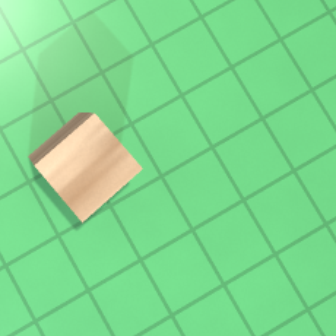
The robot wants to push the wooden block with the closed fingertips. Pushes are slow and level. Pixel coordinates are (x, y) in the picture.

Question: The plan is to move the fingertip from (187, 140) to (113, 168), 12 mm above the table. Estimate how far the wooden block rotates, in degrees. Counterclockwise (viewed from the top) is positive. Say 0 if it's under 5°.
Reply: -21
